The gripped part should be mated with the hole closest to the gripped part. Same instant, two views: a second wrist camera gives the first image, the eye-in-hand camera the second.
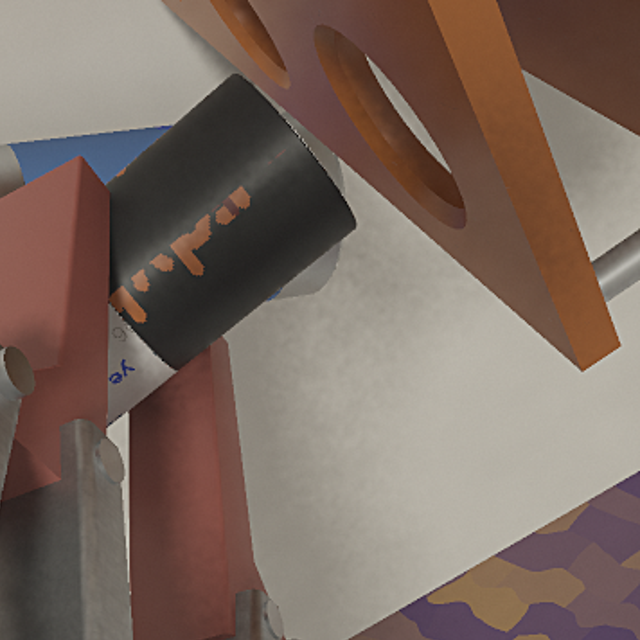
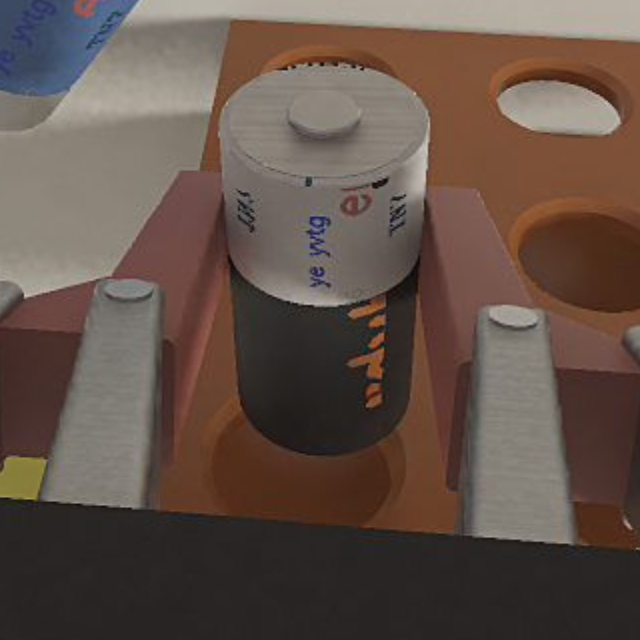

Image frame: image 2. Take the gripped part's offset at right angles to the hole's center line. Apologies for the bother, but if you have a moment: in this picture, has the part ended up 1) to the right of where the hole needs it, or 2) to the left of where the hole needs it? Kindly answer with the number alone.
1

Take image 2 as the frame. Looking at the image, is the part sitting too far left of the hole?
No

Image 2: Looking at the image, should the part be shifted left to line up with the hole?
Yes

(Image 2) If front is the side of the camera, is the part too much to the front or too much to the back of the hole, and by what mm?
Too much to the back, 5 mm.

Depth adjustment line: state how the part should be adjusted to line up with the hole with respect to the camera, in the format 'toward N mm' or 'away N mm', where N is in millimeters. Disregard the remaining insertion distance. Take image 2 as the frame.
toward 5 mm

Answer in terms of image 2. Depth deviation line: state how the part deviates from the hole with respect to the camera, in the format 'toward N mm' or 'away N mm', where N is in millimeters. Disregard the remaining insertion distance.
away 5 mm

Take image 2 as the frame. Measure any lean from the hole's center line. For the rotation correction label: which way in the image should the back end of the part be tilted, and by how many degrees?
Right, 3°

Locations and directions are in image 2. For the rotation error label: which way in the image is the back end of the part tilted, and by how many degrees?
Left, 3°
